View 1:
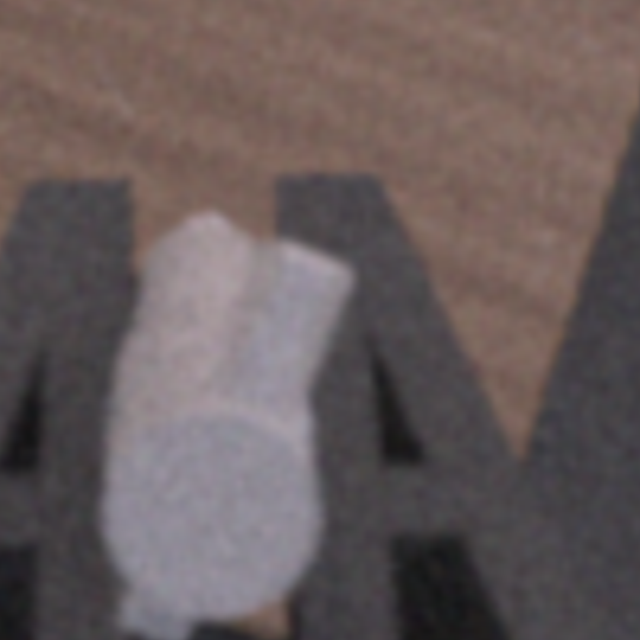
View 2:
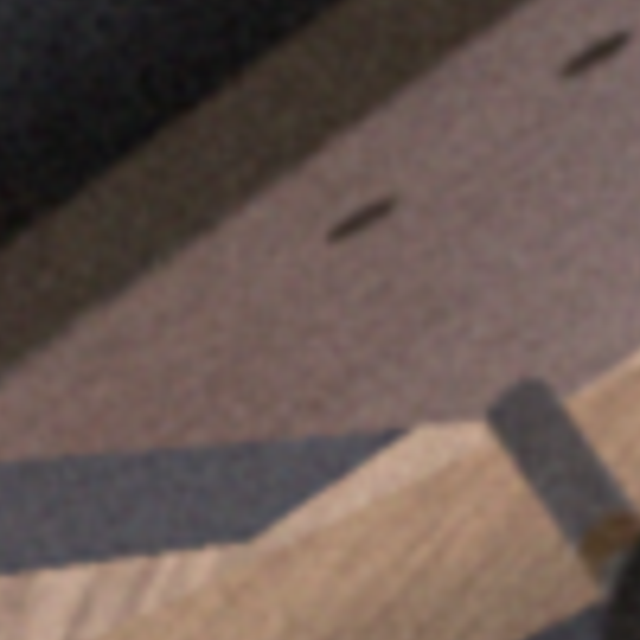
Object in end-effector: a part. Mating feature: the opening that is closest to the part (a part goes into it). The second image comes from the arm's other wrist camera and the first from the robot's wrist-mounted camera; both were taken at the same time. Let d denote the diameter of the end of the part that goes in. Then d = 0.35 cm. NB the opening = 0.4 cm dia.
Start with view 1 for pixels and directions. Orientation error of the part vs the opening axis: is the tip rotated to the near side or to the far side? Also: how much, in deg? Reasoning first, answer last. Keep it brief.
Tip at (204, 249)
50 mm back along its center line: (210, 450)
If it were straight, that would be at (592, 136)
The difference has a component of 422.0 px to the near side
At about 27.37 px/mm, that's 422.0 / 27.37 = 15.4 mm
Its tail end leans asin(15.4 / 50) = 18° that way, so its tip points to the far side
Answer: far side, 18 deg
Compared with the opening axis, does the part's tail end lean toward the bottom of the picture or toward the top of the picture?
down
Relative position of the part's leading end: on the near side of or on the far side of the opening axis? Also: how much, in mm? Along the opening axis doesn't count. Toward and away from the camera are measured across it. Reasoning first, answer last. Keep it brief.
View 1: tip at (204, 249), opening at (150, 316)
View 2: tip at (516, 402), opening at (363, 219)
Let g be the gap along the axis, d the offset away from view 1's camera, and s the offset downward in view 1
s ≈ -2.6 mm
In view 1 it looks 3.3 mm out along the axis: 0.26 g + 0.96 d + 0.03 s = 3.3
In view 2 it looks 10.9 mm out along the axis: 0.97 g + 0.2 d - 0.14 s = 10.9
Solving: g = 10.7 mm, d = 0.6 mm
Answer: far side, 0.6 mm
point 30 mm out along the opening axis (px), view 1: (328, 275)
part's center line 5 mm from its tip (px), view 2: (571, 481)
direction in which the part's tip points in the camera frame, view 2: [-0.54, -0.63, 0.55]
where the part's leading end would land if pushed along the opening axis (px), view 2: (401, 208)
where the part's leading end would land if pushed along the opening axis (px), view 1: (148, 265)
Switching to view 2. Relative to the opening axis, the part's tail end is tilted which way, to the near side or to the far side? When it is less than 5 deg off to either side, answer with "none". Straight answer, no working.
near side
